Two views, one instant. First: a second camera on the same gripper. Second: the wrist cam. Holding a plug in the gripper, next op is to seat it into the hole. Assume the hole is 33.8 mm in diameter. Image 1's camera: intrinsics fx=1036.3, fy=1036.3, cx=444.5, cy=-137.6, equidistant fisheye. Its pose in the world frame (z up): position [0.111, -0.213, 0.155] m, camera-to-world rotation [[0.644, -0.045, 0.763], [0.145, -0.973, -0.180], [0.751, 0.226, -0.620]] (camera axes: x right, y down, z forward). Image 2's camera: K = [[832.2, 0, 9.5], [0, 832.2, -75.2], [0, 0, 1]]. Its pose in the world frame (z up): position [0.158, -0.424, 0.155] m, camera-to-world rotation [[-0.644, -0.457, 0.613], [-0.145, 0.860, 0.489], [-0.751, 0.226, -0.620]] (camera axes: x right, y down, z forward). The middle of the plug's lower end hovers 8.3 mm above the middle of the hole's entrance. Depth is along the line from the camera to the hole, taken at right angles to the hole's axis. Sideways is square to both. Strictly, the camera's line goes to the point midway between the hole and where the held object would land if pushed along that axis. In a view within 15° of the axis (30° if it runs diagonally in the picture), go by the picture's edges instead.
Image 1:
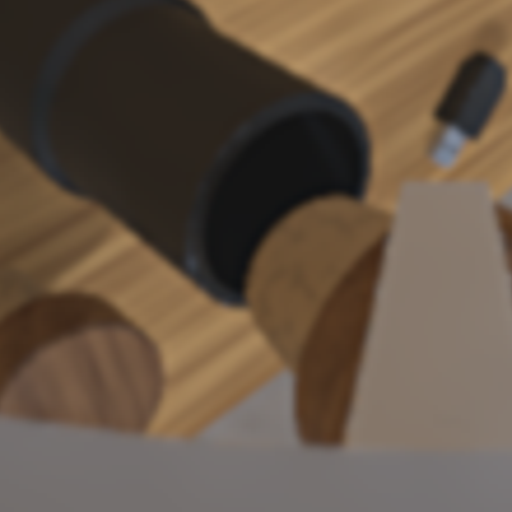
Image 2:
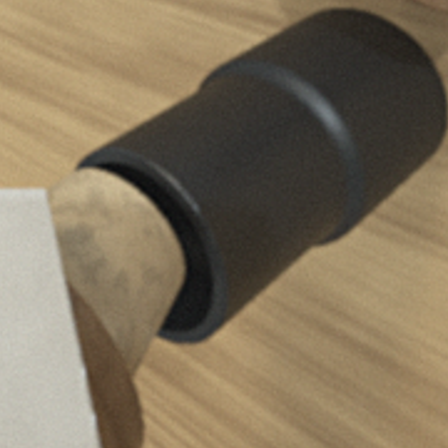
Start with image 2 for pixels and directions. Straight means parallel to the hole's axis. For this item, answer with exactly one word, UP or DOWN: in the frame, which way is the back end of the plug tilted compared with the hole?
DOWN
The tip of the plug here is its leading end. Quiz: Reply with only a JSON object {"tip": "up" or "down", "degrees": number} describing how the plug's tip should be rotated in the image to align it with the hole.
{"tip": "down", "degrees": 11}
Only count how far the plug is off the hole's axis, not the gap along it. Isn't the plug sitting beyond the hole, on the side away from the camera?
No
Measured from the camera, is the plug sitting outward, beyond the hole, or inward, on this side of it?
Inward
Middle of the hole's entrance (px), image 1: (287, 205)
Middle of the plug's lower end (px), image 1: (319, 275)
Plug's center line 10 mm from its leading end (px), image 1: (358, 301)
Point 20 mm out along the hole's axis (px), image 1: (378, 263)
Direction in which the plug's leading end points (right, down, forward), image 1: [-0.66, -0.11, 0.74]
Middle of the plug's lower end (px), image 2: (119, 233)
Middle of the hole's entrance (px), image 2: (139, 246)
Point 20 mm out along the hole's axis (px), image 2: (65, 299)
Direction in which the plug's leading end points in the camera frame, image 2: [0.66, -0.39, 0.64]
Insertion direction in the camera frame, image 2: [0.75, -0.23, 0.62]
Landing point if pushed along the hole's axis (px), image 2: (149, 212)
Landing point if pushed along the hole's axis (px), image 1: (284, 251)
